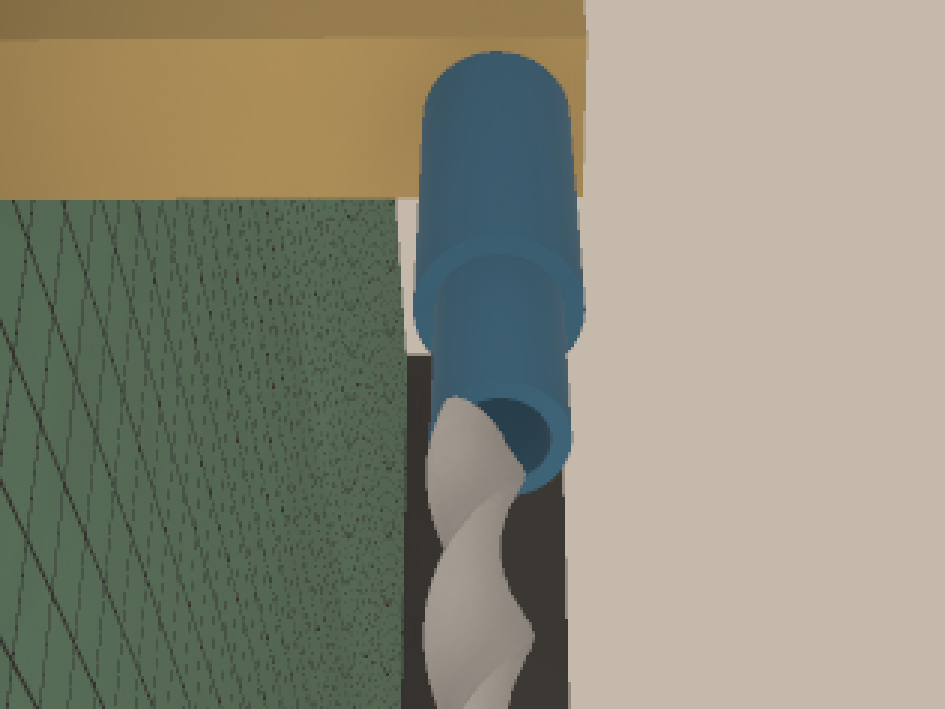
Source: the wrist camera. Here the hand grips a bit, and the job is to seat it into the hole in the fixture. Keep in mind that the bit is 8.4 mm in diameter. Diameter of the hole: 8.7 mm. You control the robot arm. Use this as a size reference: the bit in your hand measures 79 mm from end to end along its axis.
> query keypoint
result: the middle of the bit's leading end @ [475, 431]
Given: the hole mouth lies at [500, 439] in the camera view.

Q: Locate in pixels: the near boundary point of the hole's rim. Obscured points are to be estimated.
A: [500, 398]
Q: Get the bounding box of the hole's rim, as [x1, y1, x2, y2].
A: [450, 398, 551, 480]
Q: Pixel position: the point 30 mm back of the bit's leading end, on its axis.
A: [479, 659]
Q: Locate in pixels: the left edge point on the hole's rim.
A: [450, 440]
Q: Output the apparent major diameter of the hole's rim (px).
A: 101 px
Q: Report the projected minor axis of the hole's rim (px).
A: 82 px
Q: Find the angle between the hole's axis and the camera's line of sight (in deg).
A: 36°
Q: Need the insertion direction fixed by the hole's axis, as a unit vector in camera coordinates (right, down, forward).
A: [0.01, -0.59, 0.81]
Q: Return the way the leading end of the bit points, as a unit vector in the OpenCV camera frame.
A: [-0.01, -0.57, 0.82]
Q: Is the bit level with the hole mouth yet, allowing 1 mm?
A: yes
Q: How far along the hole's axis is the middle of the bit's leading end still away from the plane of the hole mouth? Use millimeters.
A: 0 mm
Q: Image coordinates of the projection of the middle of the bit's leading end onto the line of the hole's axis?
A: [500, 441]
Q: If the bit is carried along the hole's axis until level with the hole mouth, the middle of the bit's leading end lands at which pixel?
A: [475, 430]
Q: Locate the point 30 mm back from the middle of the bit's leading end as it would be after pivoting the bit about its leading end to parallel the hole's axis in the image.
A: [474, 667]
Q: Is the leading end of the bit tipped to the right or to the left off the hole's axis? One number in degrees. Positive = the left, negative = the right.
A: 1
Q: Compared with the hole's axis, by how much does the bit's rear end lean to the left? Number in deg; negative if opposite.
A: -1
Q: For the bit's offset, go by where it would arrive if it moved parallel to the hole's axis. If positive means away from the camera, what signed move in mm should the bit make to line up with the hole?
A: +1 mm
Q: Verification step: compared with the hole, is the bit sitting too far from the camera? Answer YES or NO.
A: NO
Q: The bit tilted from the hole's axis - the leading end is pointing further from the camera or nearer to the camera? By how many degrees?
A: further, 1°
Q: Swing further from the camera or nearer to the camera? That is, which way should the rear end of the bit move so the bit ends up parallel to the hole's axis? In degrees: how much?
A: further, 1°
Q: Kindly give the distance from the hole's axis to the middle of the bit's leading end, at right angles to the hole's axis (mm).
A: 2 mm
